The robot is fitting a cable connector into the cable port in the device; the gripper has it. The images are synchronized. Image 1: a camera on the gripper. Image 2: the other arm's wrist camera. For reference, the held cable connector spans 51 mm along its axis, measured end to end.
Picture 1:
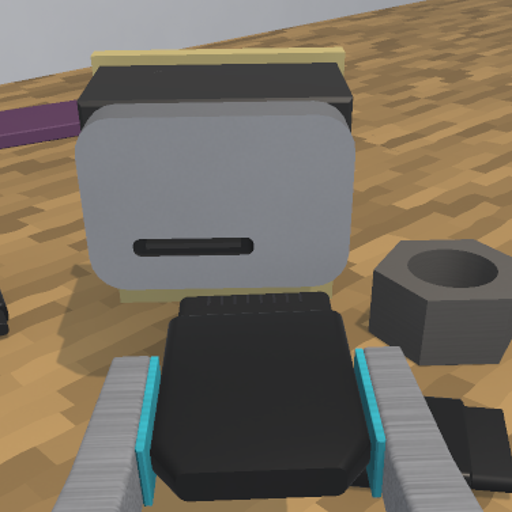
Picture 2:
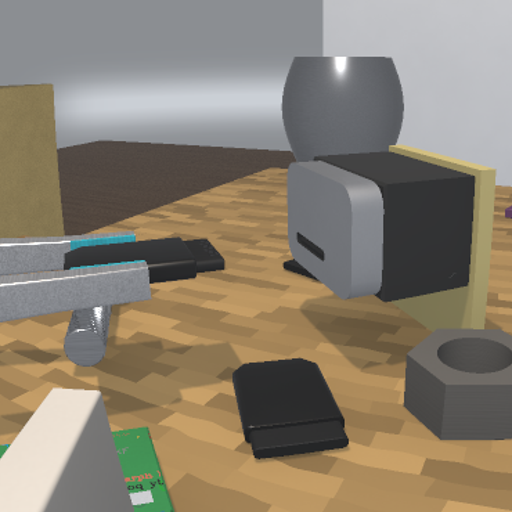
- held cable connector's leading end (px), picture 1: (254, 303)
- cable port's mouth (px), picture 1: (193, 247)
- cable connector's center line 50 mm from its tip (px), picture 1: (261, 478)
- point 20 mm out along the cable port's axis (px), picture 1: (189, 285)
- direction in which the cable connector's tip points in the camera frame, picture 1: [-0.02, -0.57, 0.82]
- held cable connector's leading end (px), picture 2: (215, 253)
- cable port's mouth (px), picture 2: (309, 246)
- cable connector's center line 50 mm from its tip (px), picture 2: (68, 268)
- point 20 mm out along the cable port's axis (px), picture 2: (260, 252)
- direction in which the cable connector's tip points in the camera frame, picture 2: [0.91, -0.08, 0.40]
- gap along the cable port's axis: 40.2 mm
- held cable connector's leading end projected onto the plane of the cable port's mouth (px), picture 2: (323, 240)
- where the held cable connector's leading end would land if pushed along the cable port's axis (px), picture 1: (251, 220)
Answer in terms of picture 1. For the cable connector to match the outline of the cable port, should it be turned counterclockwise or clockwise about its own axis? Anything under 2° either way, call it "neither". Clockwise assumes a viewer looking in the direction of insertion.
neither
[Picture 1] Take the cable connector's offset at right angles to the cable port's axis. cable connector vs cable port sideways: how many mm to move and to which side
13.2 mm, left
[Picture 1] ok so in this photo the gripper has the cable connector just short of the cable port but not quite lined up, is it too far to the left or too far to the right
too far to the right
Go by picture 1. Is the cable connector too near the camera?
Yes
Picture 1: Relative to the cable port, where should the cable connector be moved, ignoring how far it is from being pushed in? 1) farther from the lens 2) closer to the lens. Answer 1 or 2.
1
